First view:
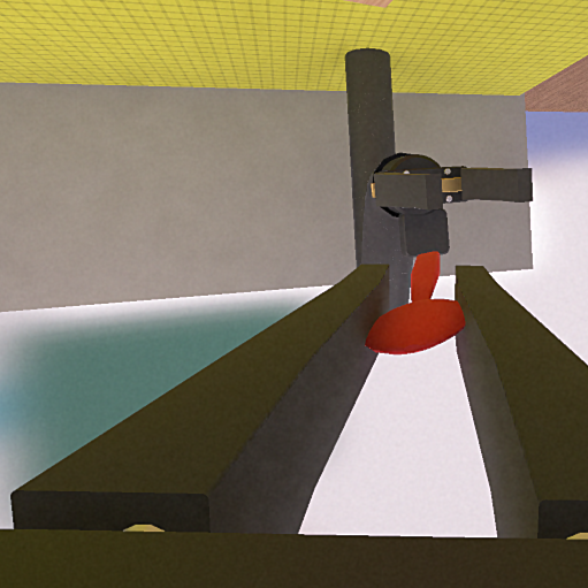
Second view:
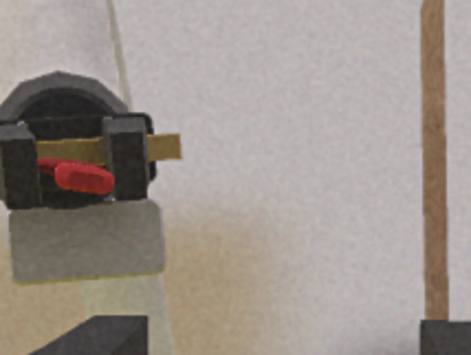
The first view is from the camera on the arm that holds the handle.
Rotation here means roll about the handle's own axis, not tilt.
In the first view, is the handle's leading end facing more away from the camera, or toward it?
away
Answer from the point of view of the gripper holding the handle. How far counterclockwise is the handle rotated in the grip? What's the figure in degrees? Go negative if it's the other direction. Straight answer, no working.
12.7
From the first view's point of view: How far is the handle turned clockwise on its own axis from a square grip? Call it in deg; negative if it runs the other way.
-12.7
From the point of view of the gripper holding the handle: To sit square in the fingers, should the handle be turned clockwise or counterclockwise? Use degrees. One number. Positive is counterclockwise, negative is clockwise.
-12.7
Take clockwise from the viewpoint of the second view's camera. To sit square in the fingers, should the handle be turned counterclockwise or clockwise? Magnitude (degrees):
12.7° counterclockwise
